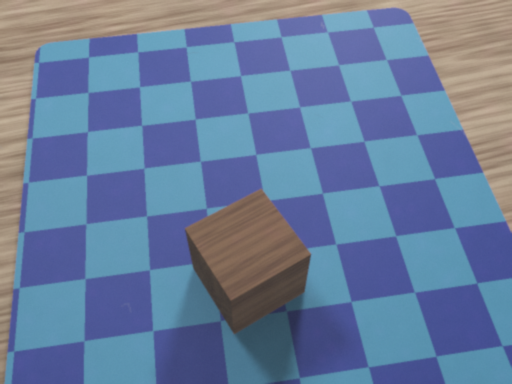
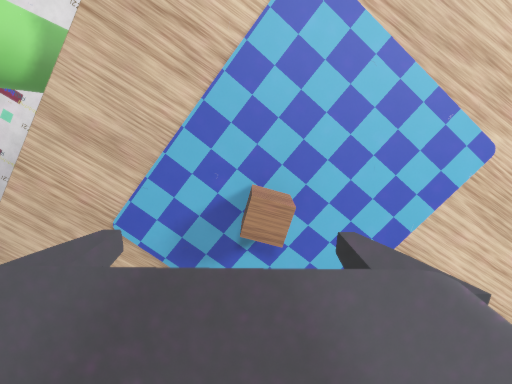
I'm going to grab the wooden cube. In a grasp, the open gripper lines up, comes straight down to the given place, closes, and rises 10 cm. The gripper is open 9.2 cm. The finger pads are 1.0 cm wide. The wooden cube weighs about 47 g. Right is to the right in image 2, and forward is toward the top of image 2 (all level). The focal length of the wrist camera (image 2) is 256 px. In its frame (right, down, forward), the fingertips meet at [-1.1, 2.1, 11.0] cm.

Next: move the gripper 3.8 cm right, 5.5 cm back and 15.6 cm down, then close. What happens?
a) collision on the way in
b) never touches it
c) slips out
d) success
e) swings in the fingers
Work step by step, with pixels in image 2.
Open fingertips: [237, 220] and [322, 221]
Their height above the table: 1.1 cm
Way in: clear.
The fingers overlap it by 3.2 cm from their tips.
Width at the pads: 4.2 cm
Once gripped, the pads press on it head-on.
Weight: about 47 g
Center of mass: [266, 214], 1.4 cm horizontally from the middle of where it's gripped
The pads can hold that.
Answer: d
